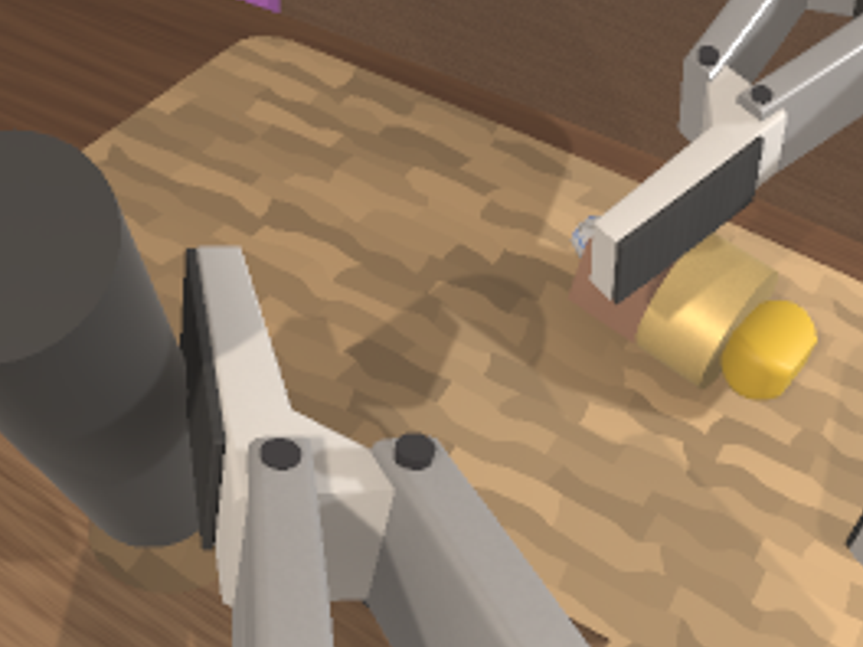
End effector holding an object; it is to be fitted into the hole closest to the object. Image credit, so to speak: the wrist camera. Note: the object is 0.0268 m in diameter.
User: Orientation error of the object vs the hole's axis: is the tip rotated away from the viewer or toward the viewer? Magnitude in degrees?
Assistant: Away, 25 degrees
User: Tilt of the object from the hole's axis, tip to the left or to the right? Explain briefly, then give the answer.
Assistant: Tip at [152, 475]
50 mm back along its center line: [94, 391]
If it were straight, that would be at [164, 268]
The difference has a component of 59.2 px to the left
At about 6.88 px/mm, that's 59.2 / 6.88 = 8.6 mm
Its top leans asin(8.6 / 50) = 10° that way, so its tip points to the right
Answer: Right
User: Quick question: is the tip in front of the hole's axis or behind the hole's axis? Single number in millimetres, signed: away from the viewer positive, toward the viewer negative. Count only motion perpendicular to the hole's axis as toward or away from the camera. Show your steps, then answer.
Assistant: Tip at [152, 475], hole at [165, 528]
Gap along the axis ≈ 13.9 mm
Pushed straight in, it lands at [149, 520]
Its miss has a component of 6.6 px away from the viewer
Scale that way ≈ 4.24 px/mm
Offset = 6.6 / 4.24 = 1.6 mm
Answer: 1.6
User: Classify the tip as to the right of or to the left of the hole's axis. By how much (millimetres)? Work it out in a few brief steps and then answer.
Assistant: Tip at [152, 475], hole at [165, 528]
Gap along the axis ≈ 13.9 mm
Pushed straight in, it lands at [149, 520]
Its miss has a component of 16.7 px to the left
Scale that way ≈ 5.32 px/mm
Offset = 16.7 / 5.32 = 3.1 mm
Answer: Left, 3.1 mm
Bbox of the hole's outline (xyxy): [87, 468, 243, 593]
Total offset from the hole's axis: 3.5 mm
